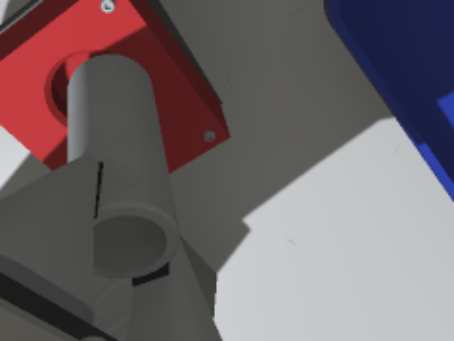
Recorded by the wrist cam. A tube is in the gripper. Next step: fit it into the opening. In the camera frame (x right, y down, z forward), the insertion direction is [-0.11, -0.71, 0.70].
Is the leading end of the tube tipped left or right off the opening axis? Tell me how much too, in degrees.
Left, 2 degrees
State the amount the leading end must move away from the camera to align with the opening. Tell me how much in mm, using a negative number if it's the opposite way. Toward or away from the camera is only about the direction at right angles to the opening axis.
+1.4
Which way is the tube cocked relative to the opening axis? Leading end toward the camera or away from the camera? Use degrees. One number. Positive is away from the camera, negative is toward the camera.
-1
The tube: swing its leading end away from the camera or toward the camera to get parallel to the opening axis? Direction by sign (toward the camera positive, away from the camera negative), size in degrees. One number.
-1
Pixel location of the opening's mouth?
(94, 95)
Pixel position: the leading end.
(110, 93)
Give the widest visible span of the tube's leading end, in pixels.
84 px
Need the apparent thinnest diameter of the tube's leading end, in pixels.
73 px
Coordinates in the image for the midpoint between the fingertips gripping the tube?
(120, 201)
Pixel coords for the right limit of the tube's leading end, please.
(152, 92)
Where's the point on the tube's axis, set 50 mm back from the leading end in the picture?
(120, 201)
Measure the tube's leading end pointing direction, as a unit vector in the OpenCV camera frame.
[-0.13, -0.72, 0.68]
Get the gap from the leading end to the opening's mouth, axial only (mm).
1.0 mm
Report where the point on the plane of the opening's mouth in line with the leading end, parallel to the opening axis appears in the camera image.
(110, 91)
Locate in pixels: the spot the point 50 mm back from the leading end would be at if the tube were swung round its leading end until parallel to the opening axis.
(115, 197)
